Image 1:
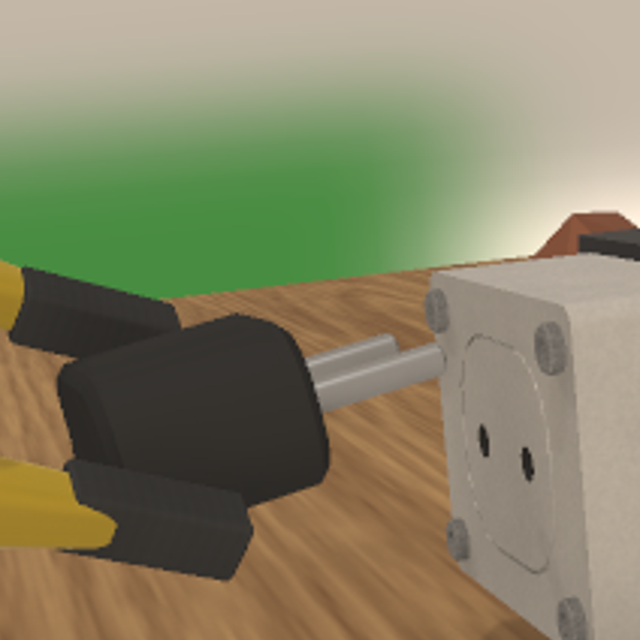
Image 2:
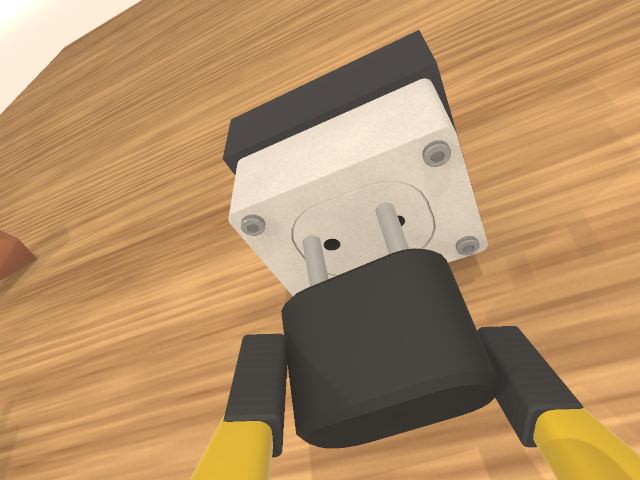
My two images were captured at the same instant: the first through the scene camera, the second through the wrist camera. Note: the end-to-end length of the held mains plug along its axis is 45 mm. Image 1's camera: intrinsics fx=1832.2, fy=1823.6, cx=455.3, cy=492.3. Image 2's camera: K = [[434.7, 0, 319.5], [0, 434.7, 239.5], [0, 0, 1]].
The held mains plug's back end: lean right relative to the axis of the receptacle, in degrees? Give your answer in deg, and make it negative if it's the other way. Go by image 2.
6
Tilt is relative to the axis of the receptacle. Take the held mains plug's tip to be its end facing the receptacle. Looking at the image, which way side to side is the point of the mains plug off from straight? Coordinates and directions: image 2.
Left
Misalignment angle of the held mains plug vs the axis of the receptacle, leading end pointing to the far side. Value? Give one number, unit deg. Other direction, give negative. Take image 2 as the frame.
-7
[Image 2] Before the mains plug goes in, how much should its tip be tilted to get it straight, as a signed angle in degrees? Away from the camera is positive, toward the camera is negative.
+7°
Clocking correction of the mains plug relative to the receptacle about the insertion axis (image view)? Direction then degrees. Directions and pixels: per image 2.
CW 2 deg
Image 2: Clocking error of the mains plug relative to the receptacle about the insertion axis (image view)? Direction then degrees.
CCW 2 deg
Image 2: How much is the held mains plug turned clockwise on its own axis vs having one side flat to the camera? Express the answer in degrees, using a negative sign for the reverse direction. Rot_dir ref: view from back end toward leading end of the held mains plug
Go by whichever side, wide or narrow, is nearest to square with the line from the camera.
-14
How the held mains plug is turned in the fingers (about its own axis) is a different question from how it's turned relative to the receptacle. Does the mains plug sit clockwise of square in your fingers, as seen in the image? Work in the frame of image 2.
No
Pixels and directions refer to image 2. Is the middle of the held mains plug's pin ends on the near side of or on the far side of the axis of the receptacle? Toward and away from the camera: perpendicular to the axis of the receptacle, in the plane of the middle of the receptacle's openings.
Near side
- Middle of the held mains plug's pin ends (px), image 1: (417, 352)
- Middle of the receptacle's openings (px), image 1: (505, 452)
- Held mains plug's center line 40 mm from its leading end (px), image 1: (126, 442)
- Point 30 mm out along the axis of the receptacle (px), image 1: (287, 484)
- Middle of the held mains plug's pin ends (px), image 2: (346, 224)
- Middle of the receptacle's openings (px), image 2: (363, 233)
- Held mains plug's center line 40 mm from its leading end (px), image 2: (391, 392)
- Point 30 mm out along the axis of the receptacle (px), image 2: (377, 326)
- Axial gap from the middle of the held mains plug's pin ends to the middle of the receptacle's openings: 10.9 mm
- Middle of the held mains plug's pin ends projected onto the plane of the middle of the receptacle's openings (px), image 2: (343, 194)
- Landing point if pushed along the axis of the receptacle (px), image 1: (496, 341)
